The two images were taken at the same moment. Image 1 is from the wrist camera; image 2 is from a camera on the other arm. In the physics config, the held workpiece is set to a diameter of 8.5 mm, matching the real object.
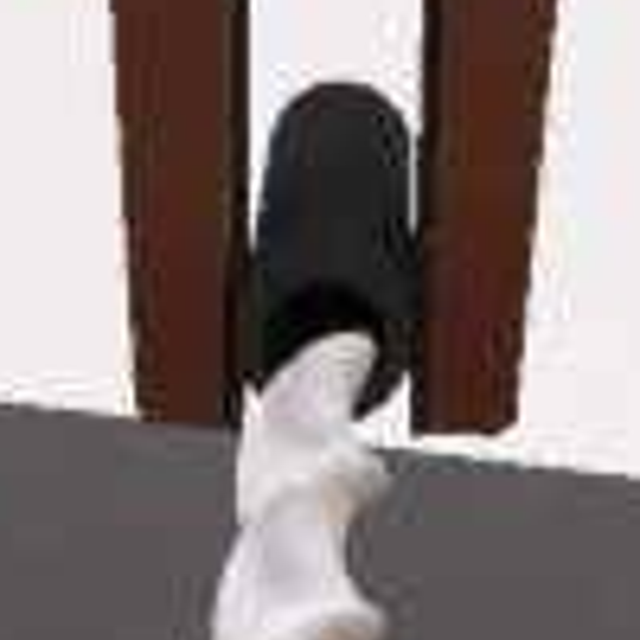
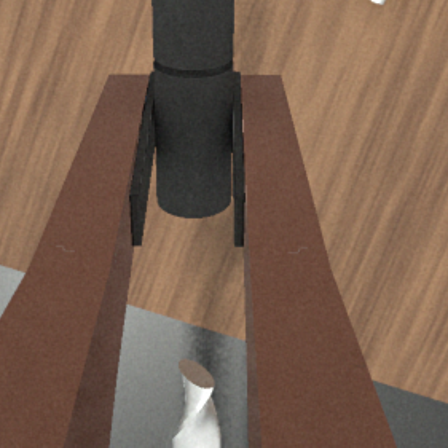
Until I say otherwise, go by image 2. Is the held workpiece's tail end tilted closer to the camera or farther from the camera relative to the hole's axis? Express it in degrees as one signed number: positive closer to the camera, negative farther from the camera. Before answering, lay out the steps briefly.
Leading end at x=196, y=373
10 mm back along its center line: x=196, y=419
If it were straight, that would be at x=196, y=419
The difference has a component of 0.0 px closer to the camera
At about 4.55 px/mm, that's 0.0 / 4.55 = 0.0 mm
Its tail end leans asin(0.0 / 10) = 0° that way
So: 0
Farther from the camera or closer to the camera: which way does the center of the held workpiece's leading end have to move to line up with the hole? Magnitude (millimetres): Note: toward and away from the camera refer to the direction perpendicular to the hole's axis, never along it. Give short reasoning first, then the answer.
Image 2: leading end at x=196, y=373, hole at x=194, y=198
Image 1: leading end at x=321, y=387, hole at x=324, y=344
Let g be the gap along the axis, d the offset away from image 2's camera, and s the offset to the right in image 2
s ≈ 0.2 mm
In image 2 it looks 28.8 mm out along the axis: 0.85 g - 0.52 d = 28.8
In image 1 it looks 2.5 mm out along the axis: 0.31 g + 0.95 d - 0.03 s = 2.5
Solving: g = 29.6 mm, d = -7.0 mm
So: farther, 7.0 mm
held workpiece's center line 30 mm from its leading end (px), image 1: x=304, y=574
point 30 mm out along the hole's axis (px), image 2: x=194, y=347
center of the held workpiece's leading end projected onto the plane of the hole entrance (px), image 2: x=195, y=221
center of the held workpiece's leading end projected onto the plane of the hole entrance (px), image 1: x=333, y=246
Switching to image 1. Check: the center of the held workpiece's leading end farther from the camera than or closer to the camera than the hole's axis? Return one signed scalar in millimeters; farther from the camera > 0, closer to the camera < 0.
-6.9
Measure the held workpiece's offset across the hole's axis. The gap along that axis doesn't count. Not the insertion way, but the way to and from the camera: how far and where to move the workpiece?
6.9 mm farther from the camera
